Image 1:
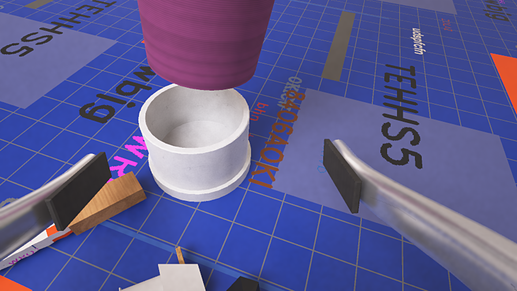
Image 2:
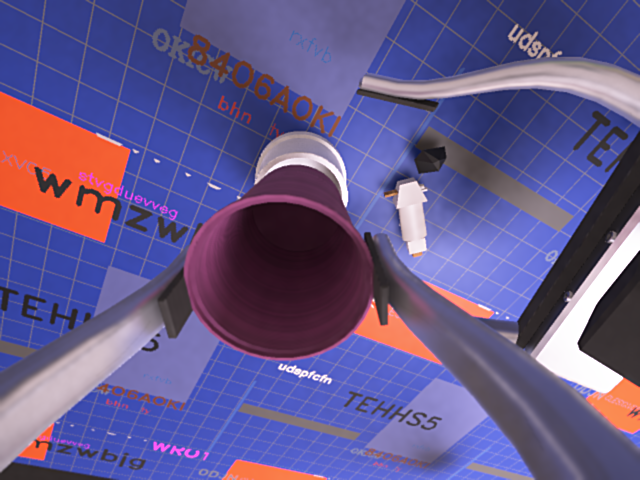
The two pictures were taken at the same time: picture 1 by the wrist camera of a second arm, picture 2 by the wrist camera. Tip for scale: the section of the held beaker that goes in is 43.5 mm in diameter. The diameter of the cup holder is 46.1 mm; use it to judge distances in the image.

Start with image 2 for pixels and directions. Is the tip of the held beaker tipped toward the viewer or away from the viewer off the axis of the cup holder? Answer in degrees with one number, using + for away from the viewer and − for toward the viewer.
8
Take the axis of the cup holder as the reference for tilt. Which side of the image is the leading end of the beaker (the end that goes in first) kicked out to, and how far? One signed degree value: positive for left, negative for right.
-3°
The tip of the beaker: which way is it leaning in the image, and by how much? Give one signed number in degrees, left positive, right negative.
-3°
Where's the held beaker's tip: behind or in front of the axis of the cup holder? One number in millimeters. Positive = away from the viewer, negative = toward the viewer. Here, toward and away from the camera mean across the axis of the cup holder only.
-6
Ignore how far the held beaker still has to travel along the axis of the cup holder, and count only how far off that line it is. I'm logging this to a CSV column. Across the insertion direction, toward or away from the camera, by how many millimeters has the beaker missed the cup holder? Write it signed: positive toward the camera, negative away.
6
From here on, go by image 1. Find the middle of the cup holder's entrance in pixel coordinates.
(195, 111)
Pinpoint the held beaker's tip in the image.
(203, 59)
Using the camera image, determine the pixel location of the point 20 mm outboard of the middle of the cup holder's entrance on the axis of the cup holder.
(190, 76)
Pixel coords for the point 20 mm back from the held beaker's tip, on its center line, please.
(206, 8)
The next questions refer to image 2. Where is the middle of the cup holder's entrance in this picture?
(300, 198)
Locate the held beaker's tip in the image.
(297, 210)
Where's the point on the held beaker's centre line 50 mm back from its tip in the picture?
(287, 256)
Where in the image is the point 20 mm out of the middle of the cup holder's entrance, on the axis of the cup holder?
(300, 215)
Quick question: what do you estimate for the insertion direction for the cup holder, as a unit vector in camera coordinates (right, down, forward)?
[-0.07, -0.51, 0.86]
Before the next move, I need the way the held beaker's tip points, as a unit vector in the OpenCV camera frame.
[-0.03, -0.39, 0.92]
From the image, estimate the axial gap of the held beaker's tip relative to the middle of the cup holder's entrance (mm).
27 mm
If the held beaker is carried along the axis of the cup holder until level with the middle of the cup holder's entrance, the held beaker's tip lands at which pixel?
(298, 188)
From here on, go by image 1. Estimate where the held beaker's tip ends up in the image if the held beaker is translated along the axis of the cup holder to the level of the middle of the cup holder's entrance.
(208, 109)
